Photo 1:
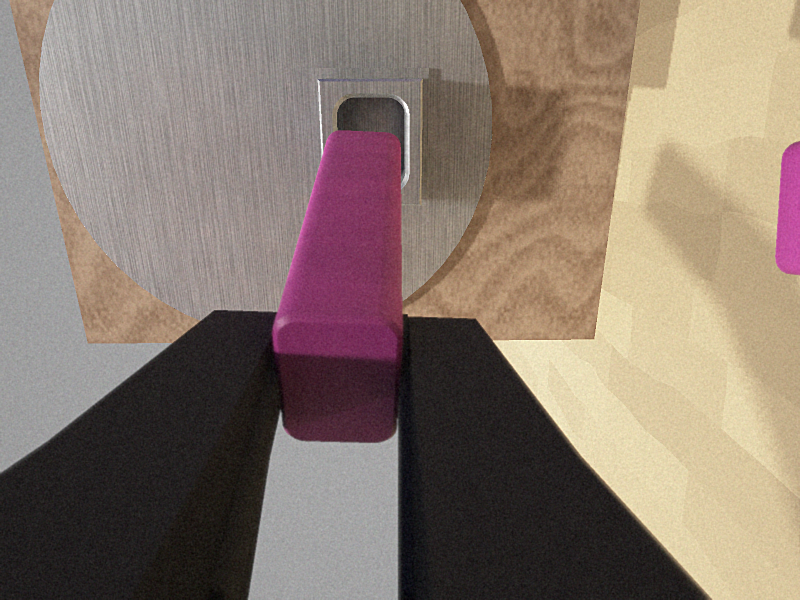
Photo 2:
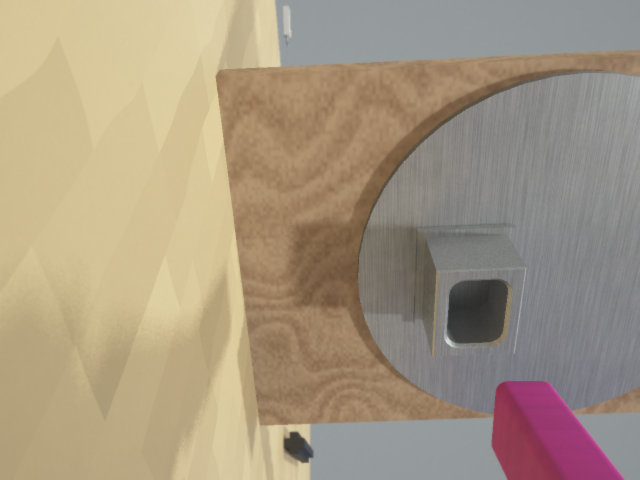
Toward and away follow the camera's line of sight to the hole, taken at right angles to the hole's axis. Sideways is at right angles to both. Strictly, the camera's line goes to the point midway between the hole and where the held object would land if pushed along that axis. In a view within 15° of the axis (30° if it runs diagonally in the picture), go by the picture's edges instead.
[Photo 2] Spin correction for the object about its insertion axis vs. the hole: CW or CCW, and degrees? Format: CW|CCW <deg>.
CCW 2.6
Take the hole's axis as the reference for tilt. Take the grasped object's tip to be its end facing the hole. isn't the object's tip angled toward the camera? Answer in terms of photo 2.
no
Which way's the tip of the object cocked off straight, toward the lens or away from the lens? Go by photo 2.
Away
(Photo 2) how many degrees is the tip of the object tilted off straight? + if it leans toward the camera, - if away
-12.7°
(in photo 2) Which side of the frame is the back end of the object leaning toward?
Right
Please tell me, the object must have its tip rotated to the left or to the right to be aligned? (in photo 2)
To the right.
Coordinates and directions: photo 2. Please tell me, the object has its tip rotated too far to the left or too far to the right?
Too far to the left.
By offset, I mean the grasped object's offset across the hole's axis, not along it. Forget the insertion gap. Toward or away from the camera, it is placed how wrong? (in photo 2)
Too much toward the camera
